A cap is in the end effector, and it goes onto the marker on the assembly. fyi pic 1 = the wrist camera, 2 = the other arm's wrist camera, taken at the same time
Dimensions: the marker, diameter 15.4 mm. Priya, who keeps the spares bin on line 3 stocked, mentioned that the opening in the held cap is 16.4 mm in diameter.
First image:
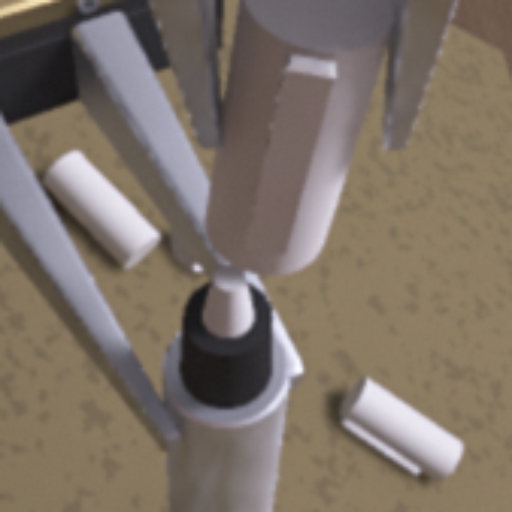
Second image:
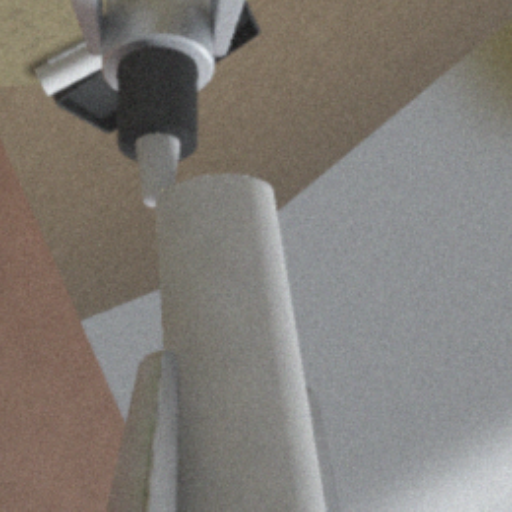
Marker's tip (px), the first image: (229, 277)
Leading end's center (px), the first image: (265, 225)
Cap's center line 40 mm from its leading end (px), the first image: (310, 37)
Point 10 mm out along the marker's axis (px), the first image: (231, 236)
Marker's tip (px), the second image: (157, 201)
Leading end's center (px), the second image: (213, 197)
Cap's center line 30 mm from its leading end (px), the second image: (238, 415)
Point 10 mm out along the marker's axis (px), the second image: (157, 261)
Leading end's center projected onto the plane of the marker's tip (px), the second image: (213, 187)
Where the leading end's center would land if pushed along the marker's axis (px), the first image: (265, 231)
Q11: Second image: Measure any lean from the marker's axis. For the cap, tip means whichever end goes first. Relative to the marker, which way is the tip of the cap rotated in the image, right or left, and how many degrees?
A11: Left, 3 degrees
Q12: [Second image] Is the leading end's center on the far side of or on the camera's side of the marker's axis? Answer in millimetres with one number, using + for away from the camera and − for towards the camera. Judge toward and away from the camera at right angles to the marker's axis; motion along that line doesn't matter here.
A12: -4.3
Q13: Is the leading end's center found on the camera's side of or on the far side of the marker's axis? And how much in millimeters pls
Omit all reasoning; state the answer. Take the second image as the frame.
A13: Camera's side, 4.3 mm
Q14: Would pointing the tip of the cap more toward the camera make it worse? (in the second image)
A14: Yes
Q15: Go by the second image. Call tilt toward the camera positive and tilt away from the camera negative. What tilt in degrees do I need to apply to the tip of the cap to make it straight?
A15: -5°
